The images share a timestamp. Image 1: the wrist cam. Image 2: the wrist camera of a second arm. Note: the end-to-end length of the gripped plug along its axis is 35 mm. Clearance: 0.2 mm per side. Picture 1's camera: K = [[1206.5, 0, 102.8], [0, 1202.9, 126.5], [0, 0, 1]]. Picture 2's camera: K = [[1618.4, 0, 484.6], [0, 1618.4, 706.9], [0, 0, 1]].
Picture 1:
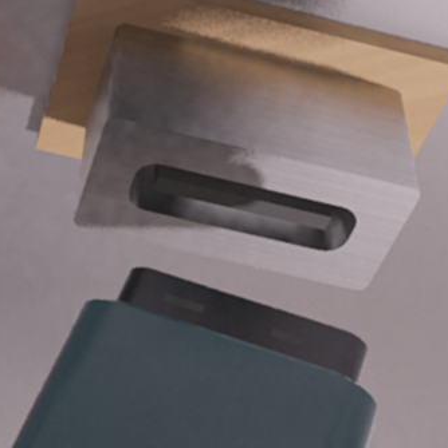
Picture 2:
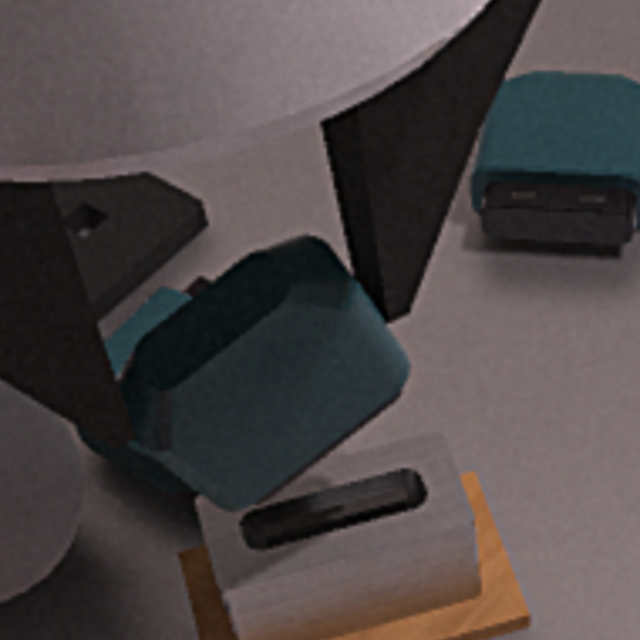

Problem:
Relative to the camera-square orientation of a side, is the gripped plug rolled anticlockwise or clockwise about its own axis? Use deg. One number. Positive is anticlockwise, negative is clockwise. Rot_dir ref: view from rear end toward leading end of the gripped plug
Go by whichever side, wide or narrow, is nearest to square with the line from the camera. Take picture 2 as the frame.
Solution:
-7
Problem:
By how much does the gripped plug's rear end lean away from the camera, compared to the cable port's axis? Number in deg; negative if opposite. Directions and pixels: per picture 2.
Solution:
-16
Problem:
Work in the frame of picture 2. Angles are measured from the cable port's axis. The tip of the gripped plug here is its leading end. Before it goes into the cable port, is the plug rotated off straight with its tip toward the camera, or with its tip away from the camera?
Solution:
It's rotated with its tip away from the camera.
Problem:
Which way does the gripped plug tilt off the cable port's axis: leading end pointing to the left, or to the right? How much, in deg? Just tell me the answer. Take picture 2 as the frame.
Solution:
Right, 15°
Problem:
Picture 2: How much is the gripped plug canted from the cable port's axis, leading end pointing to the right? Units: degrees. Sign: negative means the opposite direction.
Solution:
15
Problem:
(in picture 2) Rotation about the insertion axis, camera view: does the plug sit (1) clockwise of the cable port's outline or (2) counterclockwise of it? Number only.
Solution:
2
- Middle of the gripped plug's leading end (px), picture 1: (245,315)
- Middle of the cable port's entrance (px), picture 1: (242,208)
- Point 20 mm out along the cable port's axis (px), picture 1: (245,341)
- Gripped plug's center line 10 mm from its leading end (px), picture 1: (213,394)
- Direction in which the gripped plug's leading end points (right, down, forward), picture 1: [0.39, -0.71, 0.58]
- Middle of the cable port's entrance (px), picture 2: (333,509)
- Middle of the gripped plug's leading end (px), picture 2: (317,433)
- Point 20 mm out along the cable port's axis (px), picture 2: (313,415)
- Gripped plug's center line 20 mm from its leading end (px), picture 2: (260,373)
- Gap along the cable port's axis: 16.4 mm
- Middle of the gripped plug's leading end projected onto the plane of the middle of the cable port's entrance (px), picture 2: (333,508)
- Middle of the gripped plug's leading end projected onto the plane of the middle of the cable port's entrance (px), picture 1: (242,208)
